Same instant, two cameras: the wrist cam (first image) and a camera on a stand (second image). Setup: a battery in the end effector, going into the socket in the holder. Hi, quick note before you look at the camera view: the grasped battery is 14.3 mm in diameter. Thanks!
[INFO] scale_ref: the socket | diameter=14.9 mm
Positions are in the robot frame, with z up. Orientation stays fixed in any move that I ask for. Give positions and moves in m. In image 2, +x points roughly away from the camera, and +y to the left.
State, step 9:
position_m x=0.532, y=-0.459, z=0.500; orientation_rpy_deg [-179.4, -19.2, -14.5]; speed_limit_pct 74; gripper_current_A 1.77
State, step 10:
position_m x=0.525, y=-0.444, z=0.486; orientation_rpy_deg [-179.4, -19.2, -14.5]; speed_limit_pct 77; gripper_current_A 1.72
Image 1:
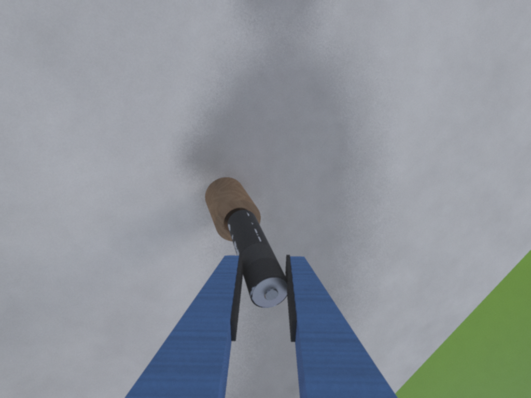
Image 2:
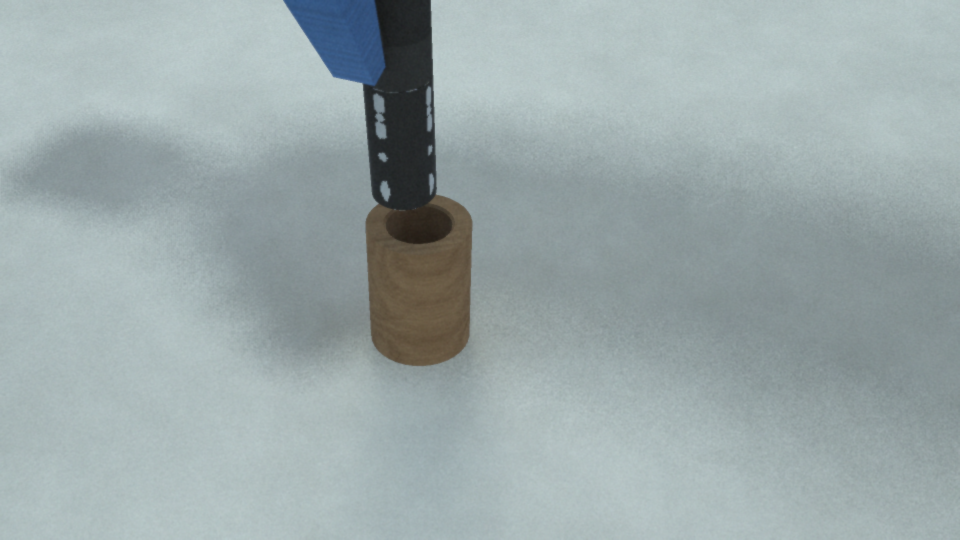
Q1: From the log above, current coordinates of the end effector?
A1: x=0.525, y=-0.444, z=0.486
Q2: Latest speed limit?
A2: 77%
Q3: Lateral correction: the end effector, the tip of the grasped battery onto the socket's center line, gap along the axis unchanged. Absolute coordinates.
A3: x=0.524, y=-0.447, z=0.486
